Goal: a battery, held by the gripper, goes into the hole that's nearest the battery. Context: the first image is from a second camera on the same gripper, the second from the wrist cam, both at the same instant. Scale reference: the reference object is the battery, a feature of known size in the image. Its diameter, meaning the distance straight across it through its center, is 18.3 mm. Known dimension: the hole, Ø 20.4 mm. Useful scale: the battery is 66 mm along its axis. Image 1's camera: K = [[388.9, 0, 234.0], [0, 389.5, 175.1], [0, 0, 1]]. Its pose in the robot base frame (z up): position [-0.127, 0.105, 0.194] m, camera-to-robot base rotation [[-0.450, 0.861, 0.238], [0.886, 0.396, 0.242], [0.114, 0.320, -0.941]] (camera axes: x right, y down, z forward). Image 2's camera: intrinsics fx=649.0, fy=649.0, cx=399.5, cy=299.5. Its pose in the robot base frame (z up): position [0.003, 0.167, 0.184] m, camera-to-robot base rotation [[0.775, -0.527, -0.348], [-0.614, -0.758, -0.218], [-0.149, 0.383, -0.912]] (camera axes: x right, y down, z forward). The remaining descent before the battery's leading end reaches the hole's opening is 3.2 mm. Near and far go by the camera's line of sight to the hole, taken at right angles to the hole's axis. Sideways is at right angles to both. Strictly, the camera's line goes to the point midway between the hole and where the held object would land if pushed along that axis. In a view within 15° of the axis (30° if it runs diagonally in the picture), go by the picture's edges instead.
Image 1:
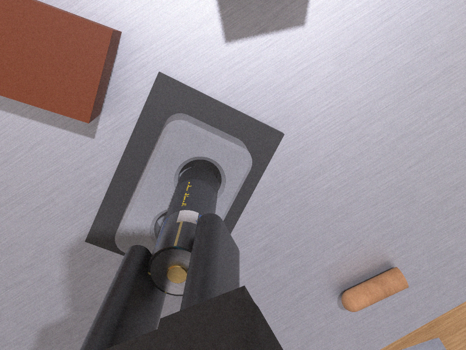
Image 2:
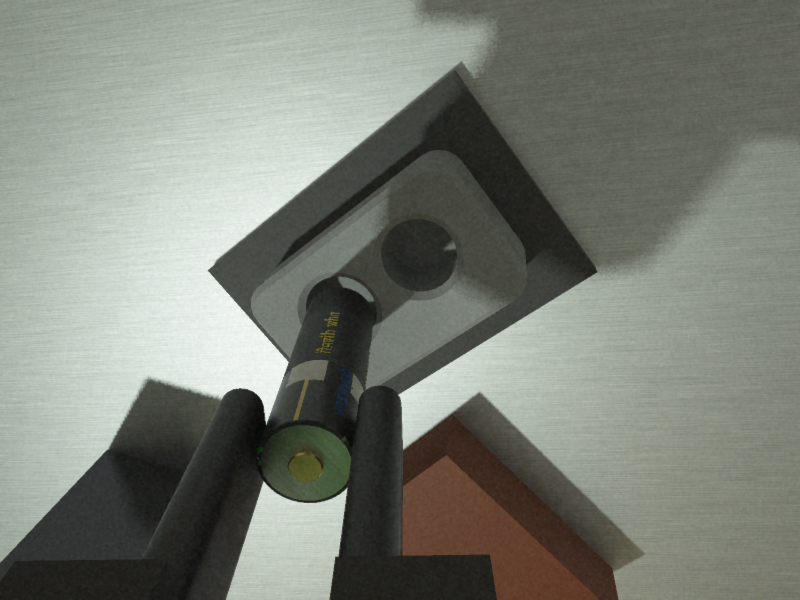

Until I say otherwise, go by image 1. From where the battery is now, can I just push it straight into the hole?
No. Tilt the battery's back end 7 degrees right and 3 degrees towards the camera, pivoting on its tip. Shift the battery 0.09 cm right. Then guide it straight in.
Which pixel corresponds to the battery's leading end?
(198, 185)
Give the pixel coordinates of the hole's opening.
(200, 181)
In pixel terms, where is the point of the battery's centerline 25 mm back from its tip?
(192, 210)
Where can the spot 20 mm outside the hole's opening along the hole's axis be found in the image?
(201, 197)
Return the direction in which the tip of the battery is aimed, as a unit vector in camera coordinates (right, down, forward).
[0.01, -0.38, 0.92]
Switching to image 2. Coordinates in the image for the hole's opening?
(339, 313)
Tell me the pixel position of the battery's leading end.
(340, 317)
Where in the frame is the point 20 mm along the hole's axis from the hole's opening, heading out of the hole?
(320, 345)
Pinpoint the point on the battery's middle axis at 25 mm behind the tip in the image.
(330, 360)
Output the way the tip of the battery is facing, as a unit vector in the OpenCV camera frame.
[0.01, -0.38, 0.92]
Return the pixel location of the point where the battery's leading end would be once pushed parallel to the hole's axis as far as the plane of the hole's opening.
(343, 313)
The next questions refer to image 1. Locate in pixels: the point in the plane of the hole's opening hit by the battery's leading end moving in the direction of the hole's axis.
(198, 182)
